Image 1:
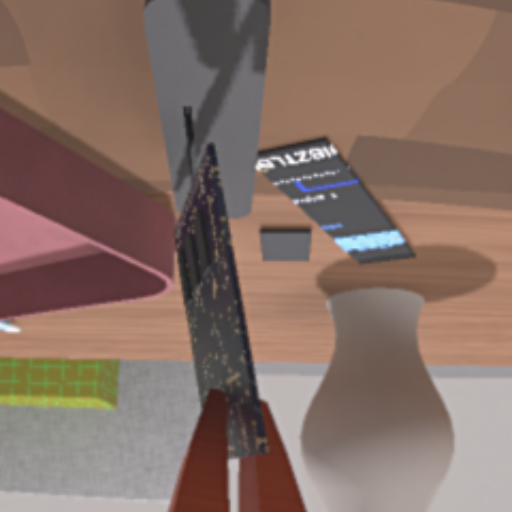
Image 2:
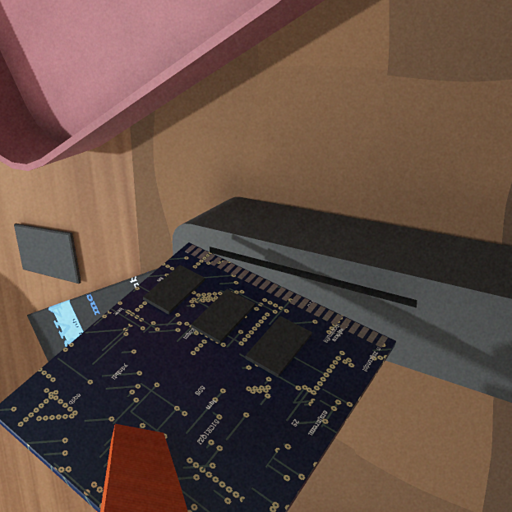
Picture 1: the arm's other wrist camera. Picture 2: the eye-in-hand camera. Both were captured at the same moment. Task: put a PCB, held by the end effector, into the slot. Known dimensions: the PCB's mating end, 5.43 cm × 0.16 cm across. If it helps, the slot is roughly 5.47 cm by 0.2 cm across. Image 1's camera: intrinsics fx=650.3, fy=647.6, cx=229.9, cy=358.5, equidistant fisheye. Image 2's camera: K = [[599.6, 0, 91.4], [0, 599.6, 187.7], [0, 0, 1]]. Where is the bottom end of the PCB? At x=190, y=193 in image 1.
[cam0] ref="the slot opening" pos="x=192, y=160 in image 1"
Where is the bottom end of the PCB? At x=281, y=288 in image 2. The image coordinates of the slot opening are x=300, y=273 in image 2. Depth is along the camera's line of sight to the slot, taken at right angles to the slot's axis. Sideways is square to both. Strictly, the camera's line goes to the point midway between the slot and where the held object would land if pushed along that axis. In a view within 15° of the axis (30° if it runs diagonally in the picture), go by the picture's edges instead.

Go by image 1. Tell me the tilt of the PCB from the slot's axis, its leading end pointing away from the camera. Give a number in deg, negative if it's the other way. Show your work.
If it were straight, the PCB would be seen about 65° from end-on
It's seen about 66° from end-on
Its tail end leans 66 - 65 = 1° away from the camera, so its leading end points toward the camera
So: -1
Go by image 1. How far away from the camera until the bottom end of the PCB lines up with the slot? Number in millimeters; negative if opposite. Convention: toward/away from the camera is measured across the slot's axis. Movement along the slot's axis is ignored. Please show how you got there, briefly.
Image 1: leading end at x=190, y=193, slot at x=192, y=160
Image 2: leading end at x=281, y=288, slot at x=300, y=273
Let g be the gap along the axis, d the offset away from image 1's camera, and s the offset to the right in image 1
s ≈ 0.0 mm
In image 1 it looks 8.6 mm out along the axis: 0.89 g + 0.46 d = 8.6
In image 2 it looks -0.1 mm across the axis (down is positive): -0.79 d + 0.62 s = -0.1
Solving: g = 9.6 mm, d = 0.1 mm
So: -0.1
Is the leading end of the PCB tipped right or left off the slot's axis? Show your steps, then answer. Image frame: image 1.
Leading end at x=190, y=193
50 mm back along its center line: x=221, y=381
If it were straight, that would be at x=182, y=384
The difference has a component of 38.9 px right
At about 4.14 px/mm, that's 38.9 / 4.14 = 9.4 mm
Its tail end leans asin(9.4 / 50) = 11° that way, so its leading end points left
So: left
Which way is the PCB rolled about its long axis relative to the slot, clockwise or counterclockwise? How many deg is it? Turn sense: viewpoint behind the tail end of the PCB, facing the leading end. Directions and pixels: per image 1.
clockwise, 12°
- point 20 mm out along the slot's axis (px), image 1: x=189, y=229
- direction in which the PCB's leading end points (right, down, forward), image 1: [-0.16, -0.97, 0.15]
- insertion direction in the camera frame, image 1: [0.02, -0.98, 0.17]
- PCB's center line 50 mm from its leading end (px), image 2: x=153, y=427
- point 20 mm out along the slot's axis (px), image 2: x=259, y=305
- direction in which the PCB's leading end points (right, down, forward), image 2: [0.68, -0.45, 0.58]
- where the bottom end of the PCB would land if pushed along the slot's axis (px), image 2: x=299, y=273
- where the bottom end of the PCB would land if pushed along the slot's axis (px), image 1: x=192, y=161
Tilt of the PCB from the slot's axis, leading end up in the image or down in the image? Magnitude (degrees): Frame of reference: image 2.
up, 6°
